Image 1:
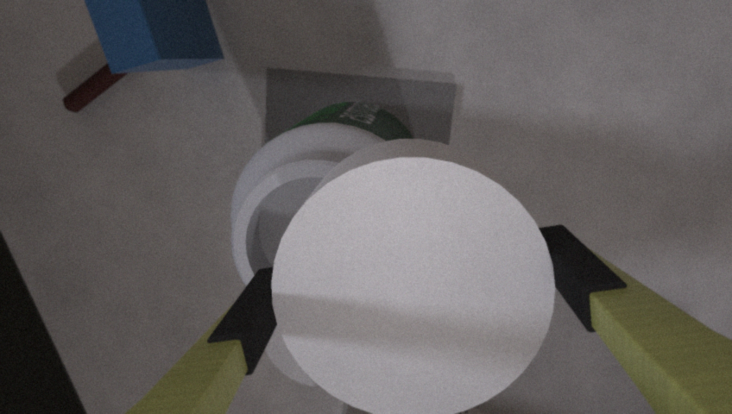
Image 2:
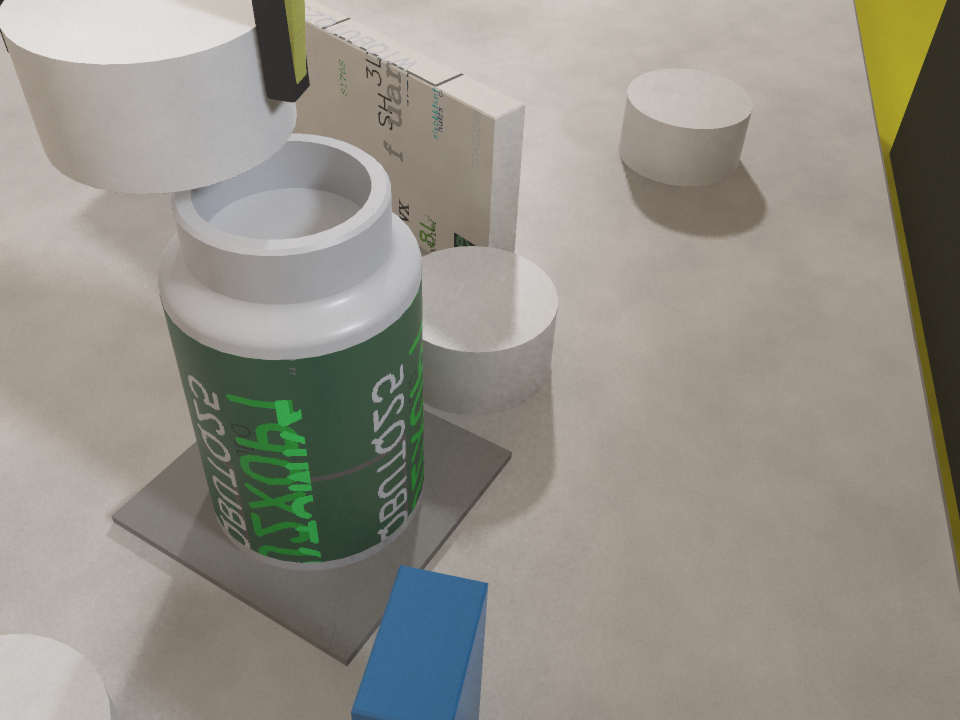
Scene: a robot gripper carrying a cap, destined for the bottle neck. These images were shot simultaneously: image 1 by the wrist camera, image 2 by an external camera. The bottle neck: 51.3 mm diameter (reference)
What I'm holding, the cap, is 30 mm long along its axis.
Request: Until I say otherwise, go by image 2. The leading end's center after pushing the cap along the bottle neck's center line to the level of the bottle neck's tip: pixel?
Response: (181, 167)
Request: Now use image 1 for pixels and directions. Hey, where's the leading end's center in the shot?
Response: (408, 249)
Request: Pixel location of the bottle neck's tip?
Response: (317, 248)
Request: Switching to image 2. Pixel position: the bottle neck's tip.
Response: (282, 186)
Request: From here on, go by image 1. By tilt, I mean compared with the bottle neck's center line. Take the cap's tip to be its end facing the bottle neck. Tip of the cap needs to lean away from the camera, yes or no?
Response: No
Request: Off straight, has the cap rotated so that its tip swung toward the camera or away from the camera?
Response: Away from the camera
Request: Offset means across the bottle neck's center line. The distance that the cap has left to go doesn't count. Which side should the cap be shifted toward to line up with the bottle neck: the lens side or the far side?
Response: the far side
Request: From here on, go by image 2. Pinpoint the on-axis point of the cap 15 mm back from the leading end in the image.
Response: (158, 63)
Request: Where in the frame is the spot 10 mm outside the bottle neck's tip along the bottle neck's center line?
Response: (277, 149)
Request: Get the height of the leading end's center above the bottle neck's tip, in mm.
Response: 11.7
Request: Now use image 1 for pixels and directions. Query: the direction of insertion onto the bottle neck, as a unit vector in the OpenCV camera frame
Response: [0.07, -0.28, 0.96]
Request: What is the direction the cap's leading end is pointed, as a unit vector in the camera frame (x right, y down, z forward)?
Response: [0.07, -0.25, 0.97]
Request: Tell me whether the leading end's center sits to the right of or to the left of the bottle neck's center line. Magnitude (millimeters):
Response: 24.1 mm right
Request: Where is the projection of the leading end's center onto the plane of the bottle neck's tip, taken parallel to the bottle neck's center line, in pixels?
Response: (408, 234)
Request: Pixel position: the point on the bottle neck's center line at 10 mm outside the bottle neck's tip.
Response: (311, 261)
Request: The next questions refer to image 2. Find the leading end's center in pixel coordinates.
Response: (172, 123)
